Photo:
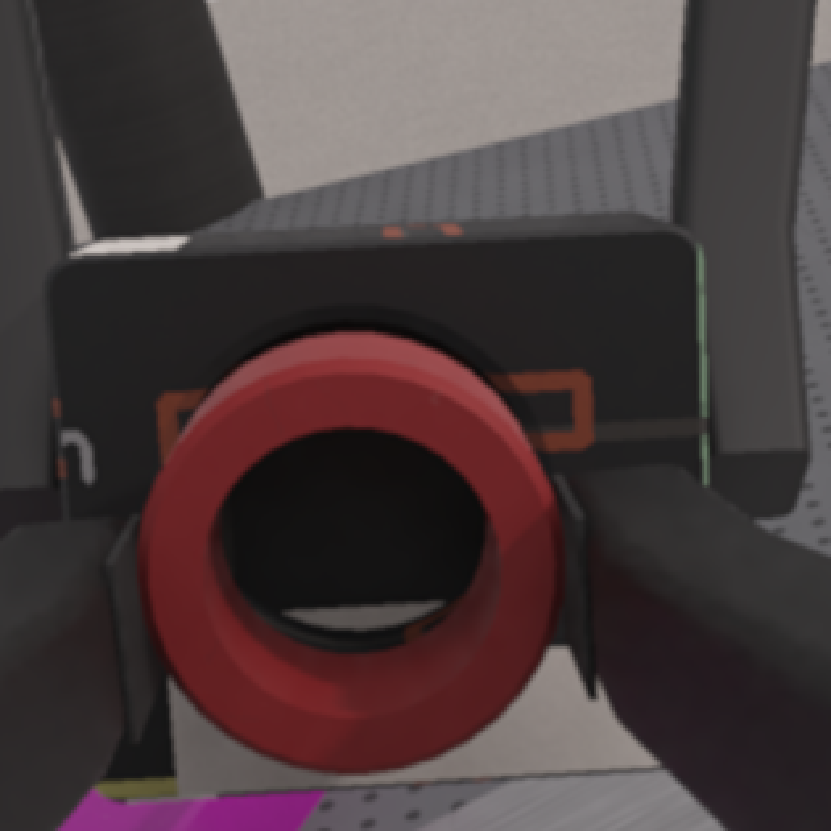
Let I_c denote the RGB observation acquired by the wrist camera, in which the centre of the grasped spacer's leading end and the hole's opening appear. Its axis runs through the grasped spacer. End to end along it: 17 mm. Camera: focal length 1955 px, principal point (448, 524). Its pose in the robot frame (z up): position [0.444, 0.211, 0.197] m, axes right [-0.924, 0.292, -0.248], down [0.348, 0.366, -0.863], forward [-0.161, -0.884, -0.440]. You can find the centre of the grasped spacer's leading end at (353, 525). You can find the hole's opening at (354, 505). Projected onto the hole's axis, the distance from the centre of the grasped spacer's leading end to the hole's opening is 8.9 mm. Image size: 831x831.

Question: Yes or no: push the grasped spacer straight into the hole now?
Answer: Yes. It's lined up and straight, so push it straight in.

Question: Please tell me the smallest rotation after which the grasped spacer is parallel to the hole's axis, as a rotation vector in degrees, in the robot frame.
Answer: [0, 0, 0]

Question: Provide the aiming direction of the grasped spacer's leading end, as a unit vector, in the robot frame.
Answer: [-0.19, -0.95, -0.24]

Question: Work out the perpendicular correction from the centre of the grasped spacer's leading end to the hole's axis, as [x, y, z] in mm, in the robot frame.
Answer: [0.0, 0.0, -0.1]

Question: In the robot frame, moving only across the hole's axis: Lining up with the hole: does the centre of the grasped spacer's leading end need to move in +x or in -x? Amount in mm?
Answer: 0.0 mm
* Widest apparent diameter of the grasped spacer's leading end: 385 px
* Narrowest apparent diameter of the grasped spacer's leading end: 374 px
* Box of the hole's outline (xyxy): [169, 322, 537, 682]
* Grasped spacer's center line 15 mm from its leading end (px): (352, 568)
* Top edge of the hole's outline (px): (352, 321)
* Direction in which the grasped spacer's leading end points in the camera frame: [-0.04, -0.20, 0.98]
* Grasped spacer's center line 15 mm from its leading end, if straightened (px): (352, 568)
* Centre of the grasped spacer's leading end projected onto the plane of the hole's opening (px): (354, 503)
